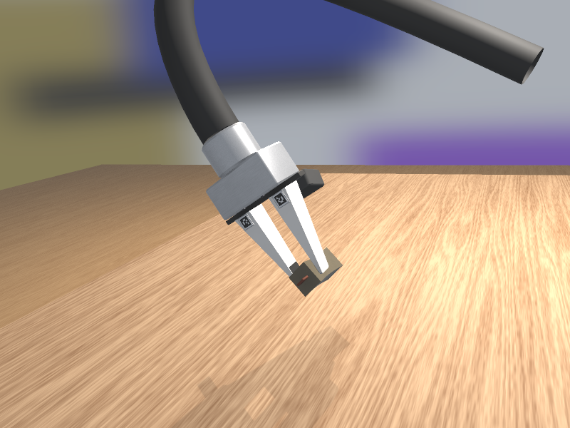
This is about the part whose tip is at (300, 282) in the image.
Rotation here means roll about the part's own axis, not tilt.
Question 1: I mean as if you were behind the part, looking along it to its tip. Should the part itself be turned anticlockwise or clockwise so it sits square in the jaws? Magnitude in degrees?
15° anticlockwise
